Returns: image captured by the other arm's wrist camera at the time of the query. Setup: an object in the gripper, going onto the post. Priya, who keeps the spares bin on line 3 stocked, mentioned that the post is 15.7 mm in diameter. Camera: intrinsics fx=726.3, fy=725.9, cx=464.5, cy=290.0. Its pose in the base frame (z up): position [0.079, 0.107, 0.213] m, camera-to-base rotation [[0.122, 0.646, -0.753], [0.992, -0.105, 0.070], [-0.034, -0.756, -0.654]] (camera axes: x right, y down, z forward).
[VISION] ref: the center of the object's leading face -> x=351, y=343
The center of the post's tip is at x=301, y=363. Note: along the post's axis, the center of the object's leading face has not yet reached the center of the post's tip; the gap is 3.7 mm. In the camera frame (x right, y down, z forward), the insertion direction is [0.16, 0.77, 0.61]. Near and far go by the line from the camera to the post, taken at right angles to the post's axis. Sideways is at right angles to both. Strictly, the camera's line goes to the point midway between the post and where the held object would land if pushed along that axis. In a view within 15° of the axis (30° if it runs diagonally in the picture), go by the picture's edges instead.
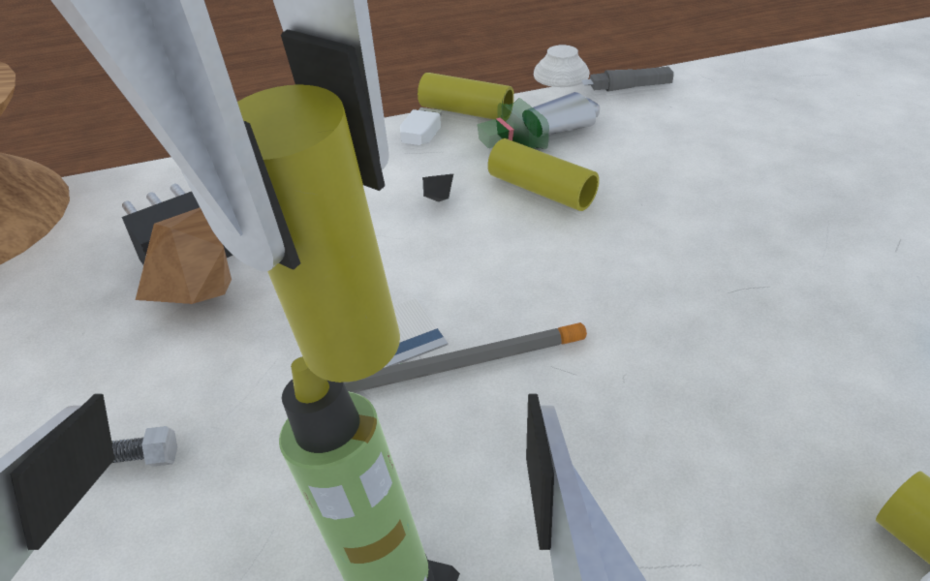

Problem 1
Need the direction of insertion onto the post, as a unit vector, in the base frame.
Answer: [0.06, 0.12, -0.99]
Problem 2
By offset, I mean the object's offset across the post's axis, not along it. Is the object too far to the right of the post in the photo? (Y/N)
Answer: Y
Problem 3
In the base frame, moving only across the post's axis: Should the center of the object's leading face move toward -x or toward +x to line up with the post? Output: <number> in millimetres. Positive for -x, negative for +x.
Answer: 0.9
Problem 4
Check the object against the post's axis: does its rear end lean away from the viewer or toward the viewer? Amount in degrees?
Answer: toward, 9°
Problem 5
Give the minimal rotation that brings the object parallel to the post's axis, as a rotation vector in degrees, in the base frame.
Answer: [2, -8, -1]
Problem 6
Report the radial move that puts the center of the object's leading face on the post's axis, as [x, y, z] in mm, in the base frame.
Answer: [-0.9, -12.1, -1.5]
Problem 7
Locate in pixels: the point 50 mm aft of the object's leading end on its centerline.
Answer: x=288, y=149
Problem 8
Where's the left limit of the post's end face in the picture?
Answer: x=291, y=367
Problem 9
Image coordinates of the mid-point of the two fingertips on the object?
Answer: x=311, y=214
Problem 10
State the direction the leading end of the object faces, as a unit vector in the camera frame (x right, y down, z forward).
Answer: [0.10, 0.69, 0.72]
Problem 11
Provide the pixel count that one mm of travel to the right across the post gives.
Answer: 4.7
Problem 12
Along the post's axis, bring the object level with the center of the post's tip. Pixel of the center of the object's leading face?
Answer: x=356, y=355
